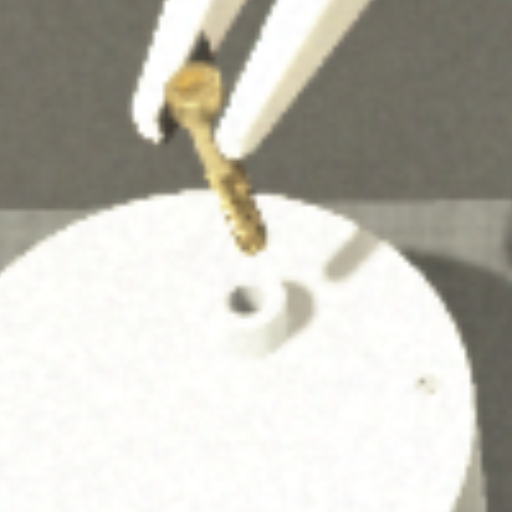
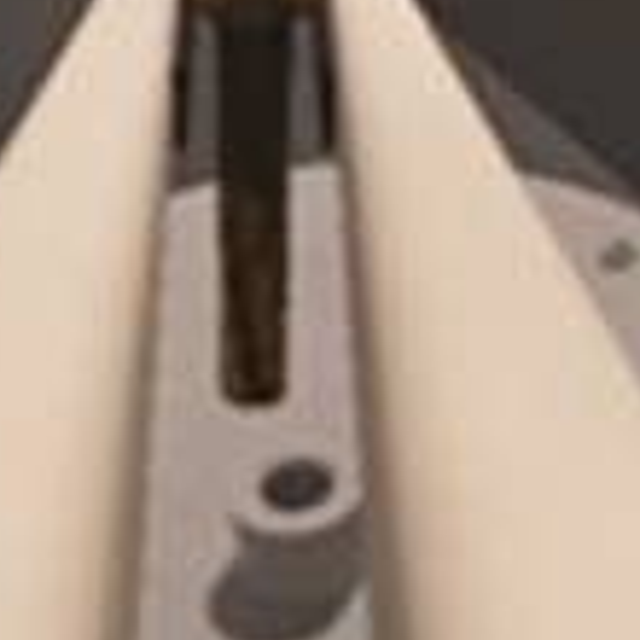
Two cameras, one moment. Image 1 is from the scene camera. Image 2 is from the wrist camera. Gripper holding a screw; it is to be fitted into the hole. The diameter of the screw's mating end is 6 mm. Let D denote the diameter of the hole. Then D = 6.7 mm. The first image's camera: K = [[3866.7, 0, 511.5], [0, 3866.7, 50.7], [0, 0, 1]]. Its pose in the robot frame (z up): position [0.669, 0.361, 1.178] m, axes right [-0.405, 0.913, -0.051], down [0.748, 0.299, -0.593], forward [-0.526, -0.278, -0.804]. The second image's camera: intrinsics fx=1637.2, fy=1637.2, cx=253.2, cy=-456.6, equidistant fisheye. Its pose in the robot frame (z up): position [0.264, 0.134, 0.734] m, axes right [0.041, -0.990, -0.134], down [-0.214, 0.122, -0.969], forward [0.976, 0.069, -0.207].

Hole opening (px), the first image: [246, 297]
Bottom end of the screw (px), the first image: [253, 242]
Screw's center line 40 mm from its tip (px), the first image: [196, 96]
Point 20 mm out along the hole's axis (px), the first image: [234, 232]
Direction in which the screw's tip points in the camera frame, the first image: [0.18, 0.62, 0.77]
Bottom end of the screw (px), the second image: [253, 390]
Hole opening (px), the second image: [294, 483]
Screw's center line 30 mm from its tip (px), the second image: [253, 90]
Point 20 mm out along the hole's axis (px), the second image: [265, 318]
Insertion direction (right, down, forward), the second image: [0.13, 0.97, 0.21]
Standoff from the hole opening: 14.3 mm
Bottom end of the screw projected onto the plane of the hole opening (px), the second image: [275, 504]
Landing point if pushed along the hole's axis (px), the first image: [262, 288]
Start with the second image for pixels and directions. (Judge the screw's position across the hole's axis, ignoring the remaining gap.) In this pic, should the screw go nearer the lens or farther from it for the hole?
Farther
